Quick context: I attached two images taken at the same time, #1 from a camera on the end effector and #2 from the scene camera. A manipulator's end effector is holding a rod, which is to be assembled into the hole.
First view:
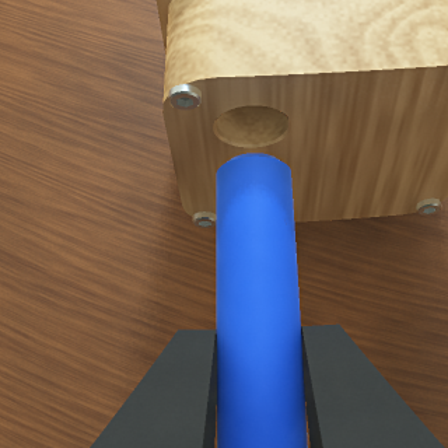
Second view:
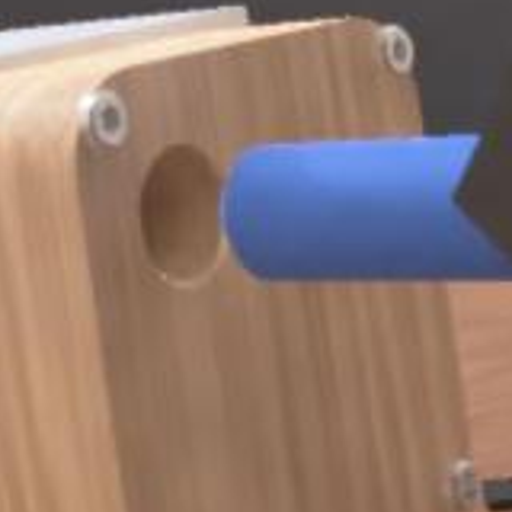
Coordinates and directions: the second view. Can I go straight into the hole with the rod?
Yes. It's lined up and straight, so slide it straight in.
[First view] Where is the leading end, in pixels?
(253, 166)
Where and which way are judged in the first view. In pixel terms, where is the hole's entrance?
(252, 127)
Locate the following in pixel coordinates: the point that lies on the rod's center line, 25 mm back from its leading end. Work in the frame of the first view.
(257, 275)
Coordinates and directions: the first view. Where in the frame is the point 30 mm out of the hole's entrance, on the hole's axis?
(256, 251)
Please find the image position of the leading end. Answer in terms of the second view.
(252, 213)
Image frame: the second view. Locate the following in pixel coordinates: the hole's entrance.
(185, 215)
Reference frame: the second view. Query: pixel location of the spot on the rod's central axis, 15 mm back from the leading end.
(357, 210)
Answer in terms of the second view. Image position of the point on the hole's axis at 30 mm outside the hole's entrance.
(394, 208)
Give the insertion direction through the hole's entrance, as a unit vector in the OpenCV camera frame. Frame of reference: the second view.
[-0.68, 0.14, 0.72]
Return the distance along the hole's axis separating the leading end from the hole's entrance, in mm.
10.1
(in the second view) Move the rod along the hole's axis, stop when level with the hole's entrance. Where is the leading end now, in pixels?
(185, 215)
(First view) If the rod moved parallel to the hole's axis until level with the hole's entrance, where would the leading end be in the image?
(252, 127)
